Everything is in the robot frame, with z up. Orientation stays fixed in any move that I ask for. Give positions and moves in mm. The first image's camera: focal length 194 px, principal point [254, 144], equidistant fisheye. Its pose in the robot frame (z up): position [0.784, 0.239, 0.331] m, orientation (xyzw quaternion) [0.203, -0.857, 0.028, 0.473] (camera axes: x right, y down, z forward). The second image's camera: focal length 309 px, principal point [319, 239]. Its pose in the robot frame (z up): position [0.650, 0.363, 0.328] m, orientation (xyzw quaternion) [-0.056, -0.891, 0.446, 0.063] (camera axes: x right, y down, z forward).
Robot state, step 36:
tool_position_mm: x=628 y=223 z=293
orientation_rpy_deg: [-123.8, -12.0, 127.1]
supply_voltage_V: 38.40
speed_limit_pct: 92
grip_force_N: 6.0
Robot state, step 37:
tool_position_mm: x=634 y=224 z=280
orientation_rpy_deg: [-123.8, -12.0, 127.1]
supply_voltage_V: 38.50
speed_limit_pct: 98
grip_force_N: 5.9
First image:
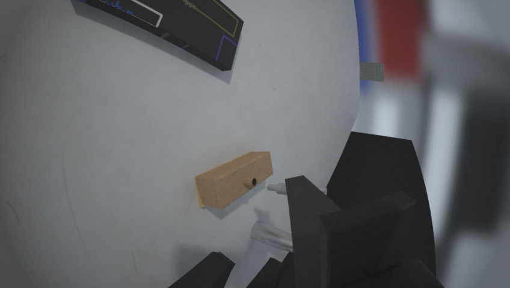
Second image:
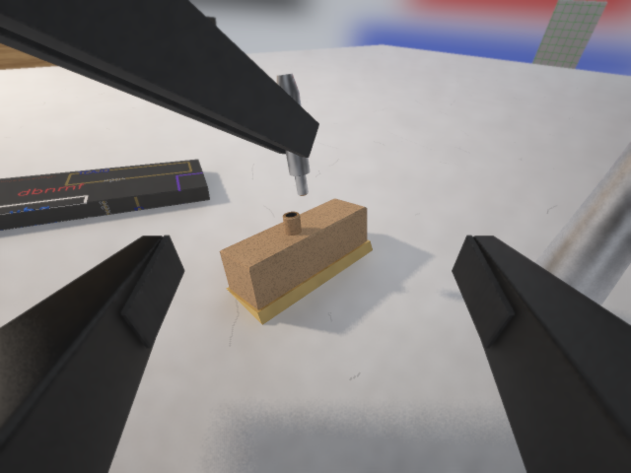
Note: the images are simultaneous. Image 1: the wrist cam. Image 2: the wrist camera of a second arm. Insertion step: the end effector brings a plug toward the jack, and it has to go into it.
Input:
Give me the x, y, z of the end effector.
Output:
x=634 y=224 z=280
